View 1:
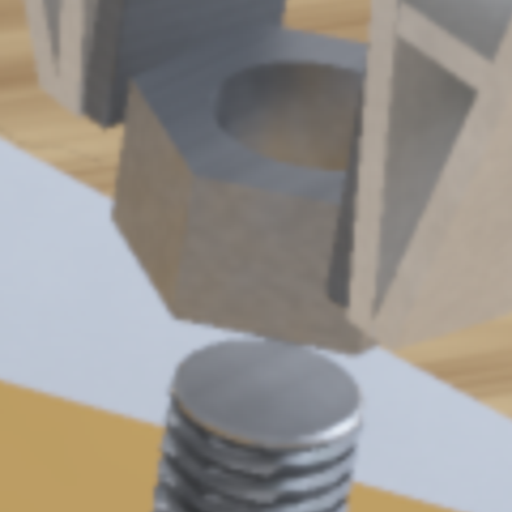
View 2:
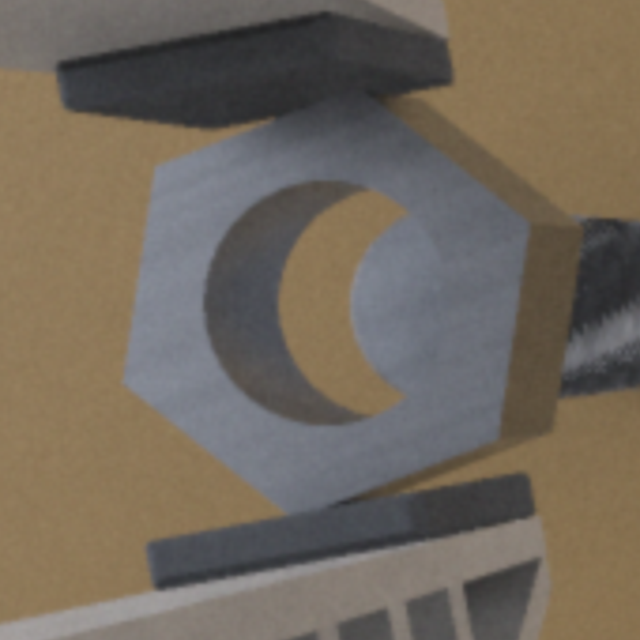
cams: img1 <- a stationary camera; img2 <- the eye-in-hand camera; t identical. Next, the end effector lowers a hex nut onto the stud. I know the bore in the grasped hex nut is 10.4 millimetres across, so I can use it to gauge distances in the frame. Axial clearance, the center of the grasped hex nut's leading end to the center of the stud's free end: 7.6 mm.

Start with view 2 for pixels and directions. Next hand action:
It's lined up and straight, so slide it straight on.
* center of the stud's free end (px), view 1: (269, 386)
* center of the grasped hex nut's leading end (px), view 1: (292, 260)
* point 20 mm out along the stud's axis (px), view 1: (326, 46)
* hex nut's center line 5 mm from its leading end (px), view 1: (306, 175)
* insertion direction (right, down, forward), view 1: [-0.03, 0.84, 0.55]
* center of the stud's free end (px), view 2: (449, 305)
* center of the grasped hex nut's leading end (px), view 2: (394, 303)
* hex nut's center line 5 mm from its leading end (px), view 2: (355, 303)
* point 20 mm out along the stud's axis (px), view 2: (293, 306)
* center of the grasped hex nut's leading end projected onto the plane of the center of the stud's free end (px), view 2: (448, 302)
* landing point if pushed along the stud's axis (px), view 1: (271, 388)
